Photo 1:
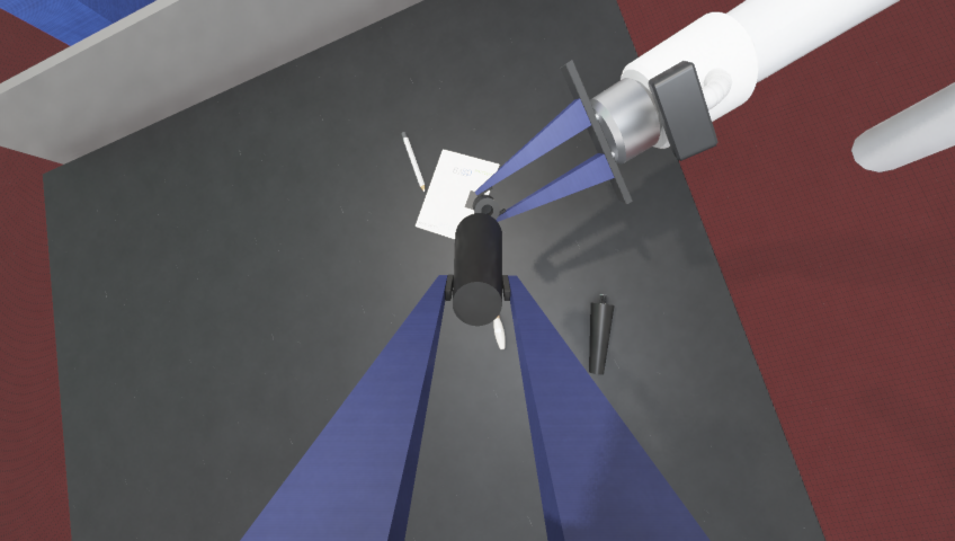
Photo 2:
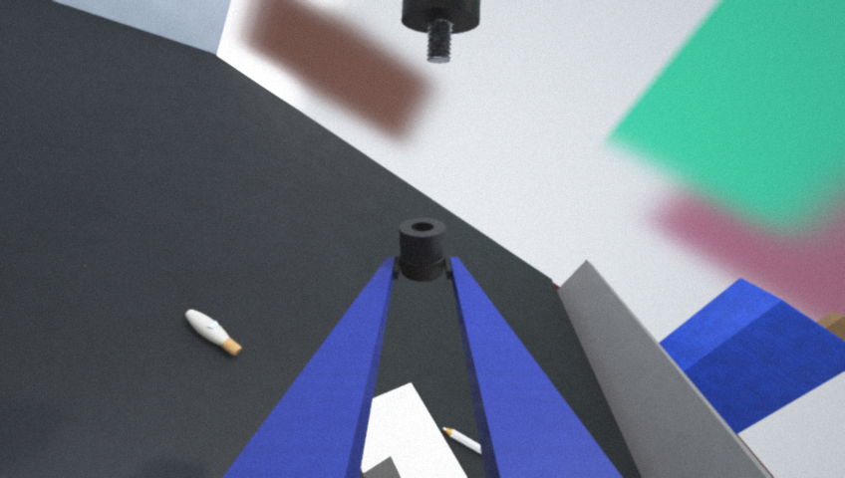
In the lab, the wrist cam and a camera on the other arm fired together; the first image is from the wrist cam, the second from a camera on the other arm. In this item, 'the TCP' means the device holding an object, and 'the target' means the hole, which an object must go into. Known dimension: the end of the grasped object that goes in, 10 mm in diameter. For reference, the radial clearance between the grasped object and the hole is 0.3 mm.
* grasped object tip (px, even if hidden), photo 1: (478,231)
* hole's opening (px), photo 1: (487,210)
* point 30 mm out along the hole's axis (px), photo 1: (491,217)
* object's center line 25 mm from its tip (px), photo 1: (478,241)
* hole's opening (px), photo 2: (422,226)
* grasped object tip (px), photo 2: (438,61)
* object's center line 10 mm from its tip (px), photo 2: (439,32)
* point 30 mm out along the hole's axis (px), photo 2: (422,161)
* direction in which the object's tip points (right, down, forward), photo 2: [-0.03, 0.94, 0.35]
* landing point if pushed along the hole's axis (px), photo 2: (435,216)
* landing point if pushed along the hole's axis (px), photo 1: (471,212)

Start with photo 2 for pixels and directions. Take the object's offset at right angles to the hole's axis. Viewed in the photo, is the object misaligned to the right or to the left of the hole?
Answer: Right

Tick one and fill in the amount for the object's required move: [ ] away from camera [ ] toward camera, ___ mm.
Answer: Toward camera, 12.7 mm

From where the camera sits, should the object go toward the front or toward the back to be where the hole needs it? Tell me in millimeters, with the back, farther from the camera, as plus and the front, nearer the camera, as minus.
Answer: -12.7 mm

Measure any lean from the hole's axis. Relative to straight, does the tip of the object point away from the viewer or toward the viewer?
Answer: toward

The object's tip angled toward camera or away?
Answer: toward
